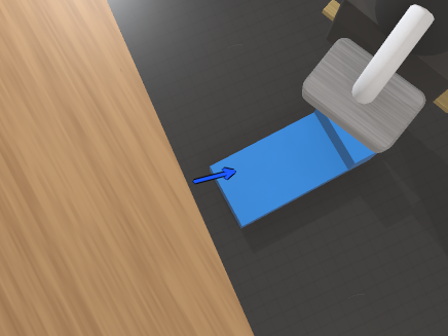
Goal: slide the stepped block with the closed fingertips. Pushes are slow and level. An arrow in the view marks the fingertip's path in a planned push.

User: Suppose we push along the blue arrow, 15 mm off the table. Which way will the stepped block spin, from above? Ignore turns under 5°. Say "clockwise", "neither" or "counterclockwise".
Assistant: neither
